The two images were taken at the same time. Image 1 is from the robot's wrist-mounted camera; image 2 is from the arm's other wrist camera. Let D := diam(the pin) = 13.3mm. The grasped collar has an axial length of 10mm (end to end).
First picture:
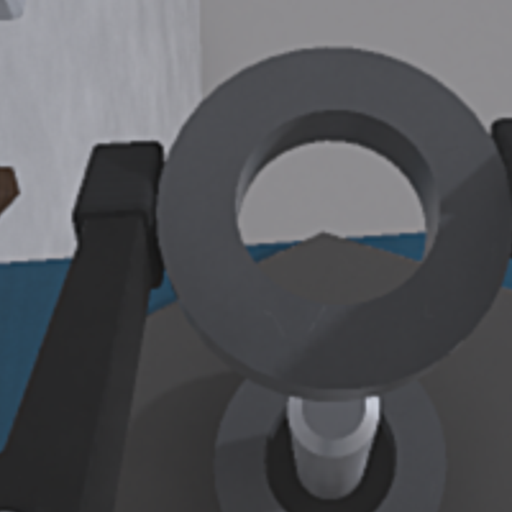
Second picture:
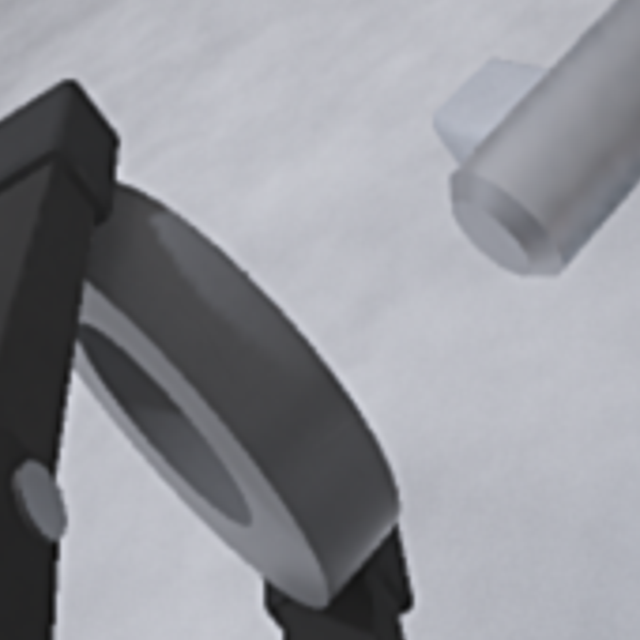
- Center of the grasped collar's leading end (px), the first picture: (332, 228)
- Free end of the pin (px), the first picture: (333, 405)
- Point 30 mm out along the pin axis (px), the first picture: (337, 350)
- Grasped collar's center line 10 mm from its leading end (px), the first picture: (338, 202)
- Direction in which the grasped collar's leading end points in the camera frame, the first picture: [-0.10, 0.46, 0.88]
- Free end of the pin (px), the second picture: (490, 238)
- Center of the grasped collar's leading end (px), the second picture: (232, 349)
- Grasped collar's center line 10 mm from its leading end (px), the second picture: (160, 421)
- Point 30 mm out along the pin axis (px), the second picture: (268, 482)
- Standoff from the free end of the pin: 22.3 mm
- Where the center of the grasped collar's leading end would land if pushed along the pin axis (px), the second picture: (380, 197)
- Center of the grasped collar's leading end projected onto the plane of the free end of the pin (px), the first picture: (331, 282)
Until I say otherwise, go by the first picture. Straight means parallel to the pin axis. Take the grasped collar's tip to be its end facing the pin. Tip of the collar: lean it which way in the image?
Right
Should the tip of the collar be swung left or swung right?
It should be swung right.
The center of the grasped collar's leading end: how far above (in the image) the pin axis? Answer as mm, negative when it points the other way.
18.0
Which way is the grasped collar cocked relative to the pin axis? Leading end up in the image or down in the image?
Up
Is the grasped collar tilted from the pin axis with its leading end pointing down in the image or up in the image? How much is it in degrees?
Up, 4°
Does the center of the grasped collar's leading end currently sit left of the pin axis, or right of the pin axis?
Left
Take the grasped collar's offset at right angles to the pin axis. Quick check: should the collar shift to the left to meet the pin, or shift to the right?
It should shift to the right.
